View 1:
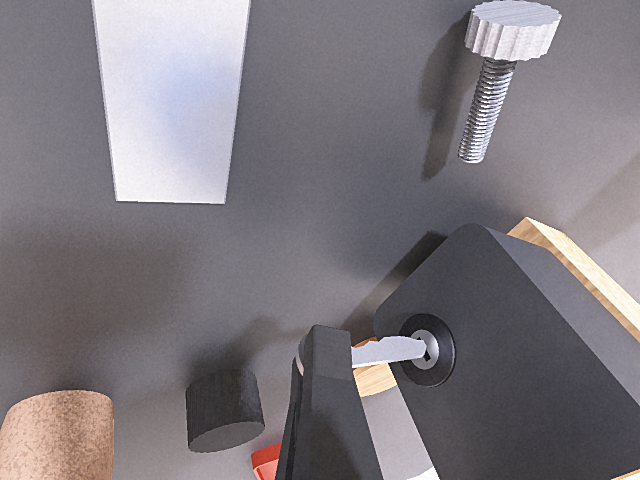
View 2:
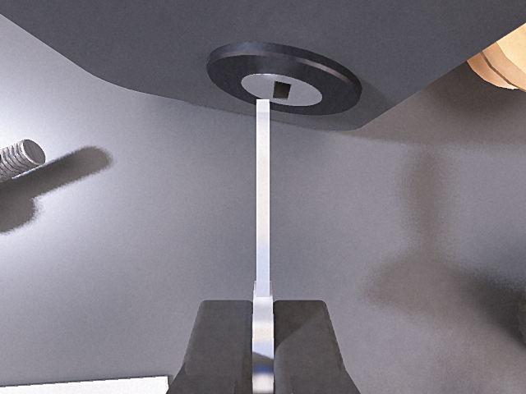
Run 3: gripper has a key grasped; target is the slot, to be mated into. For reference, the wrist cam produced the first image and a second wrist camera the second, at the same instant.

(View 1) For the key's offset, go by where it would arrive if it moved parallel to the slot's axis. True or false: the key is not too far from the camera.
True
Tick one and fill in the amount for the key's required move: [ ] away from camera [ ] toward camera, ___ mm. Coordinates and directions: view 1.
Away from camera, 2 mm
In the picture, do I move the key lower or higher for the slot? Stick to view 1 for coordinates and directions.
Move it lower in the picture.
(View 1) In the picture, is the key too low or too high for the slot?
It's too high in the picture.
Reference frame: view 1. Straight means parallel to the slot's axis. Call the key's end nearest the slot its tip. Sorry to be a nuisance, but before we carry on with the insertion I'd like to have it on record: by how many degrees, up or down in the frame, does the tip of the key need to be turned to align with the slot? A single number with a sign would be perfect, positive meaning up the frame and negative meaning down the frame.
-6.6°
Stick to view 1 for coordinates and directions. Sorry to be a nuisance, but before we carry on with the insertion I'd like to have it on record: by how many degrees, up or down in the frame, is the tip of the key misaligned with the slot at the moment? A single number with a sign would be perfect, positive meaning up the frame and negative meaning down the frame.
+6.6°
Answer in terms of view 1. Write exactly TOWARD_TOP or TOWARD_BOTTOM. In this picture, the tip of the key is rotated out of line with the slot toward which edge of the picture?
TOWARD_TOP
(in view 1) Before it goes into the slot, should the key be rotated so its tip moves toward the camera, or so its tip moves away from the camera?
It should be rotated so its tip moves away from the camera.
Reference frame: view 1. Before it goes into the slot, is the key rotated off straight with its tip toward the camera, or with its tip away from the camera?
It's rotated with its tip toward the camera.
